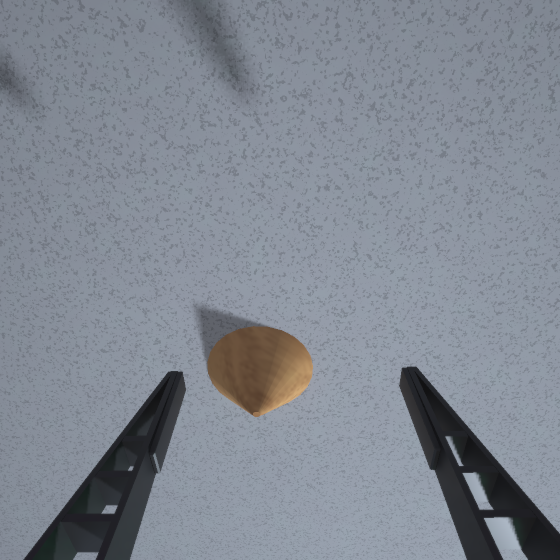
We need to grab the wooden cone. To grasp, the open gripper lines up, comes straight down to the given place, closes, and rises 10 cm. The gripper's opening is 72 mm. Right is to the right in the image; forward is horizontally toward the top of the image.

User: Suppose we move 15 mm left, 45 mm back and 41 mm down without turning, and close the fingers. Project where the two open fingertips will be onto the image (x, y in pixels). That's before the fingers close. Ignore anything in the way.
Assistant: [183, 391] and [332, 388]

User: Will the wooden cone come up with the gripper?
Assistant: No.
